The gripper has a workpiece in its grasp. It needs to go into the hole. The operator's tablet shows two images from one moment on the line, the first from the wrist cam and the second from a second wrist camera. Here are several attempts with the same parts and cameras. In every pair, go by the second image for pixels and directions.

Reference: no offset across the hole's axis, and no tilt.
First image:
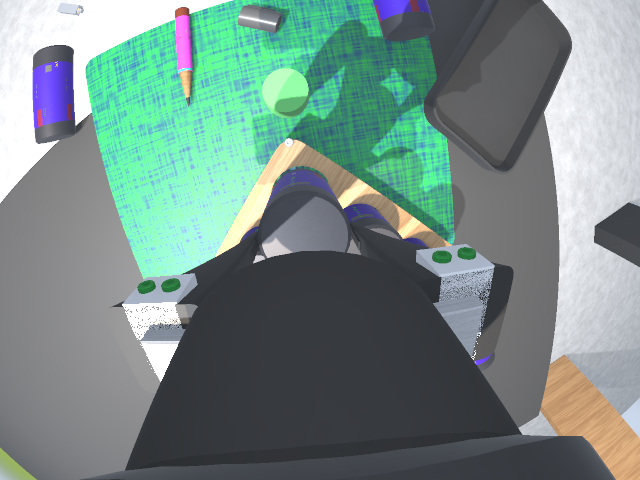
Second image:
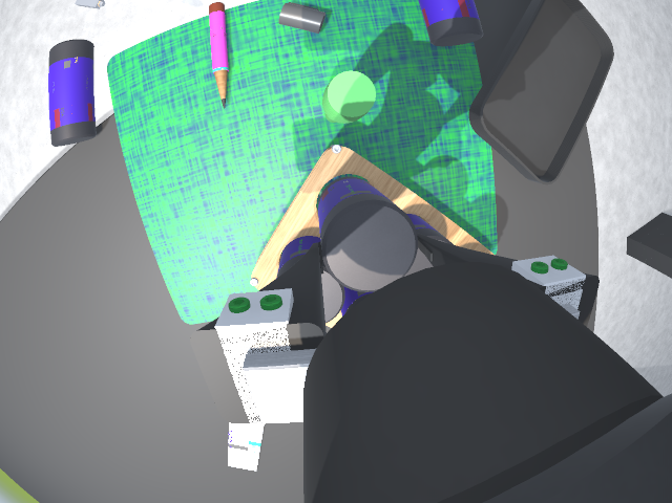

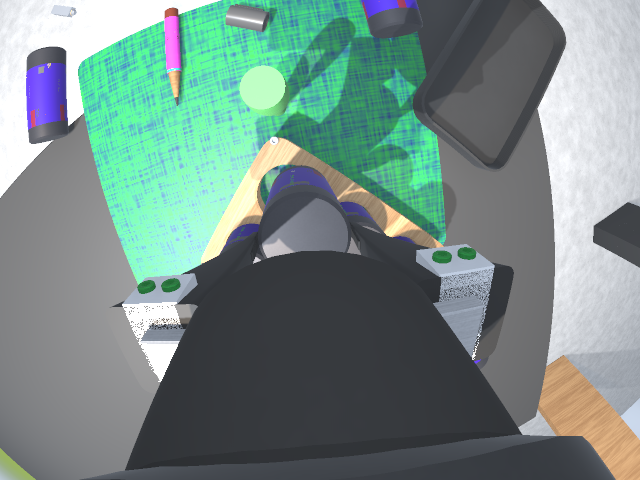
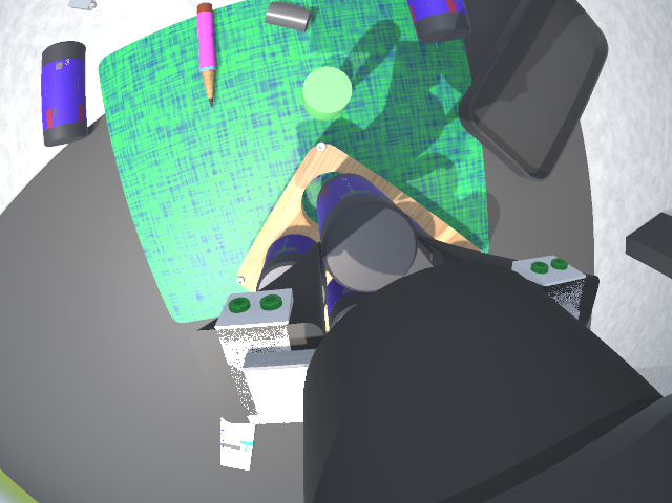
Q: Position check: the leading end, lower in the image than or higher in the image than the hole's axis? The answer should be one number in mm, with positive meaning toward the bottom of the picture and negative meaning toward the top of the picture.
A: -1

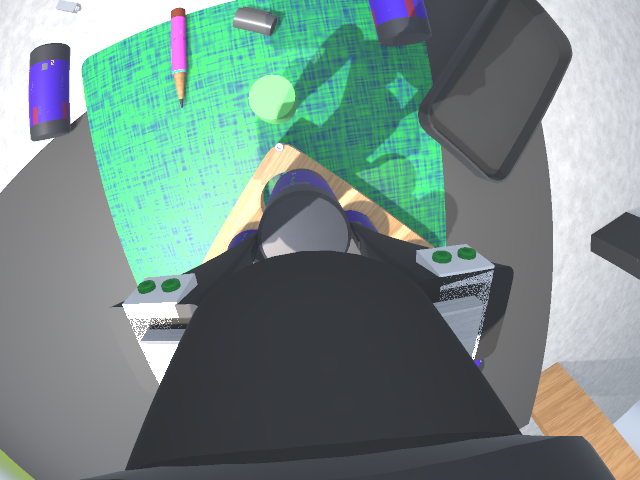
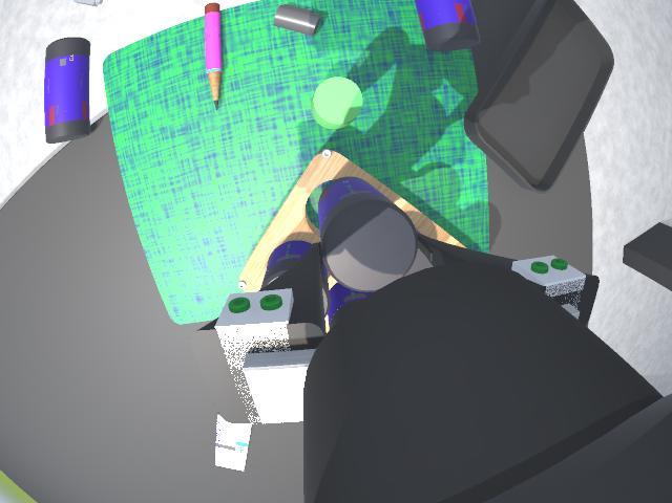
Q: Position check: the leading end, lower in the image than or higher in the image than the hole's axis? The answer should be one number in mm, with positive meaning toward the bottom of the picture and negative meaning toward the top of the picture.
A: -4

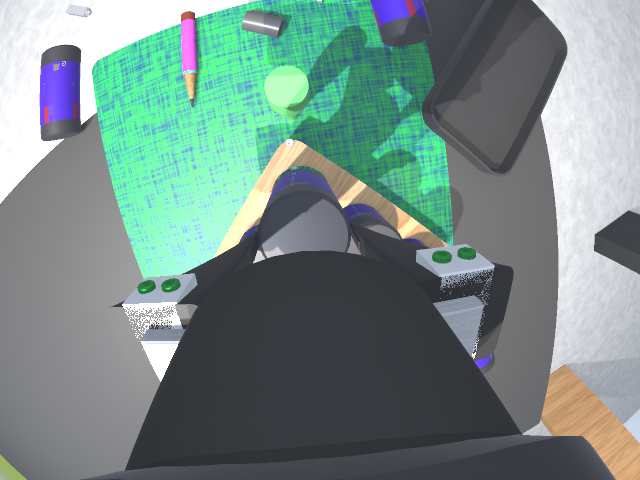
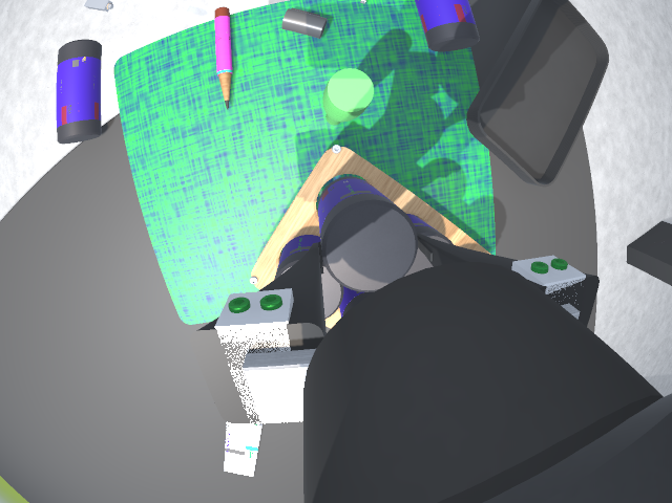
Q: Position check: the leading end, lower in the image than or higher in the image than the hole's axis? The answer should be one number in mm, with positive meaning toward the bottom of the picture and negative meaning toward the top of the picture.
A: 0

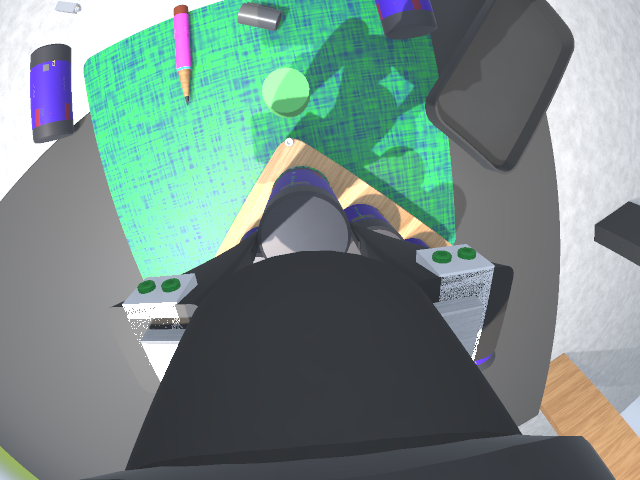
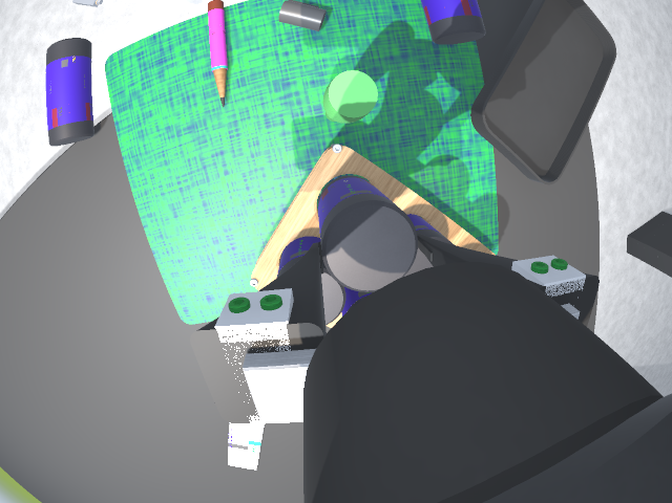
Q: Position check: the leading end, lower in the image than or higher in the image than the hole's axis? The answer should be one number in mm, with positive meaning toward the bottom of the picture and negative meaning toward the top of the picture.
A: -1

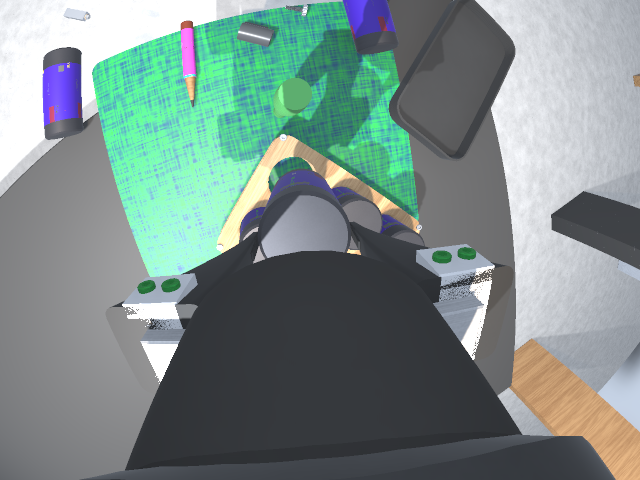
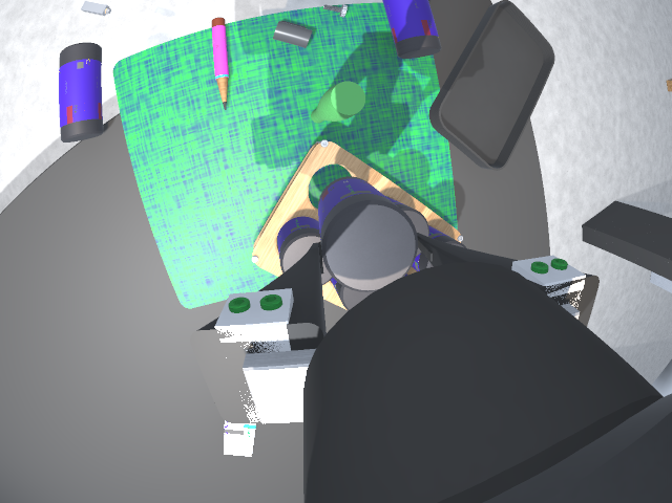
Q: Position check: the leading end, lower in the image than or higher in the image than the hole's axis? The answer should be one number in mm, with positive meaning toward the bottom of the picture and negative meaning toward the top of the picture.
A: 5
